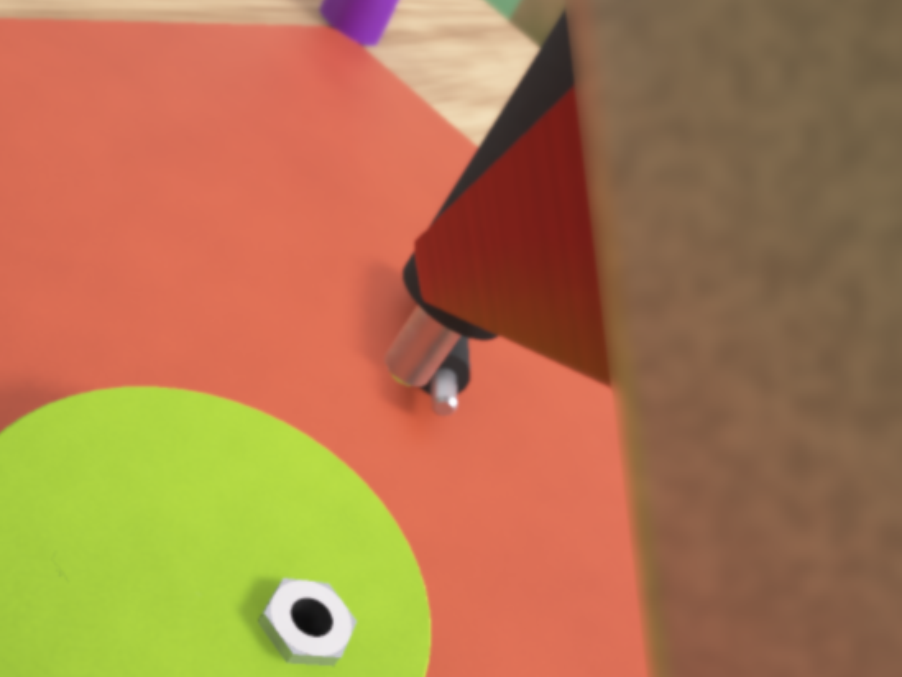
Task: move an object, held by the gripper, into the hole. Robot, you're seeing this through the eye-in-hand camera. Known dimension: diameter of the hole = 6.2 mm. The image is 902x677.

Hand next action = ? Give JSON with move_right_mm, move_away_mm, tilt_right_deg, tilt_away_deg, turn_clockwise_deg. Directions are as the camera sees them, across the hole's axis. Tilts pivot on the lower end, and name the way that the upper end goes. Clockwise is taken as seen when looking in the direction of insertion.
{"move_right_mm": 8.5, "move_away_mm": -3.2, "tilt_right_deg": 0, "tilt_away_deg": 0, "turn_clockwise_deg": 0}
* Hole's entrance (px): (311, 617)
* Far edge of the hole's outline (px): (321, 602)
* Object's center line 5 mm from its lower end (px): (425, 340)
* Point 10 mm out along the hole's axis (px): (344, 574)
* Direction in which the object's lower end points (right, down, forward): [-0.52, 0.63, 0.57]
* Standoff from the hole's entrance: 37.5 mm
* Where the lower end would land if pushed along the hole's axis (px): (270, 565)
